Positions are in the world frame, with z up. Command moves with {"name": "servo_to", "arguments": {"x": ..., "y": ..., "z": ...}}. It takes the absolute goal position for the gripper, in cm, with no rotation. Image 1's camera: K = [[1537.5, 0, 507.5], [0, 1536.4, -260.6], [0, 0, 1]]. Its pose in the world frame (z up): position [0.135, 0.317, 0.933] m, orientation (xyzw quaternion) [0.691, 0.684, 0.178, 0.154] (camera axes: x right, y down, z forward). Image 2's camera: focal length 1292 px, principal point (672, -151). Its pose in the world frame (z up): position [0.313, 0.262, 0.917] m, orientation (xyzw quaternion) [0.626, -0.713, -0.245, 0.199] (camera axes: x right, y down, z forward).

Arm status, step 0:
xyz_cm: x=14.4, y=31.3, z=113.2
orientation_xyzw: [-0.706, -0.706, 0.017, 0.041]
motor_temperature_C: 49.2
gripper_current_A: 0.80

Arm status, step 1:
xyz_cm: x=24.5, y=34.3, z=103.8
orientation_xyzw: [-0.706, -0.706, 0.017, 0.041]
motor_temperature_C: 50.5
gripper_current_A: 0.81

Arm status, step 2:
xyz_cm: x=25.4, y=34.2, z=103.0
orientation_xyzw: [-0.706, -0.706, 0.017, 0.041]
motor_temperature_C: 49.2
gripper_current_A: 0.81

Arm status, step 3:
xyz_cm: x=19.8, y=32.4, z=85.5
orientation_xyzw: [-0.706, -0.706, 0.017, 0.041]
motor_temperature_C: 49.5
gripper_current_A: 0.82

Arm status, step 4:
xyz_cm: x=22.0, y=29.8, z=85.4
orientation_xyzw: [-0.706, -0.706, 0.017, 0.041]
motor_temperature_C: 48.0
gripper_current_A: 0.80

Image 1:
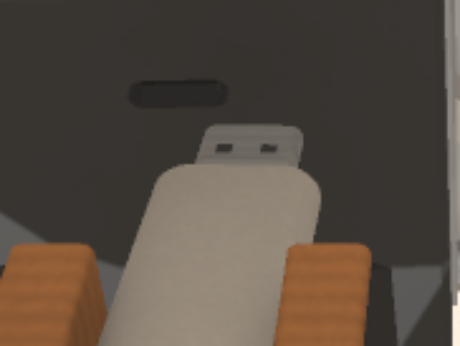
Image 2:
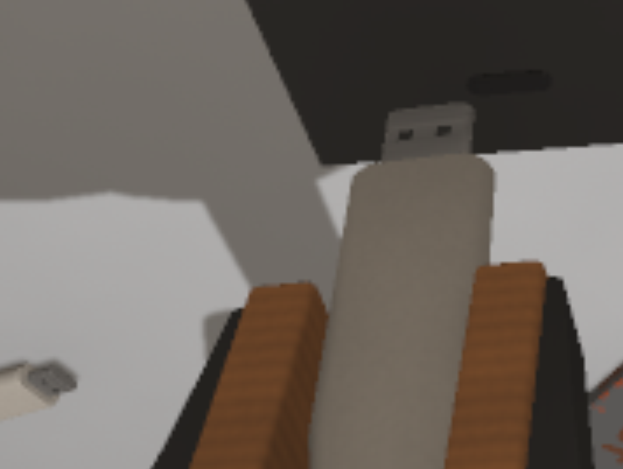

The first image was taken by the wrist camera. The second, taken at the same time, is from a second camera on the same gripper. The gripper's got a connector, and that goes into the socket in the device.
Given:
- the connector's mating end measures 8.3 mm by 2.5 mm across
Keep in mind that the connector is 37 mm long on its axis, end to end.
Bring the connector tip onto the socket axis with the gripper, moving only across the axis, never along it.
{"name": "servo_to", "arguments": {"x": 21.9, "y": 29.1, "z": 85.4}}

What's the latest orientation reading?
[-0.706, -0.706, 0.017, 0.041]

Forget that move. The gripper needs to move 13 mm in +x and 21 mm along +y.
{"name": "servo_to", "arguments": {"x": 23.3, "y": 31.9, "z": 85.4}}
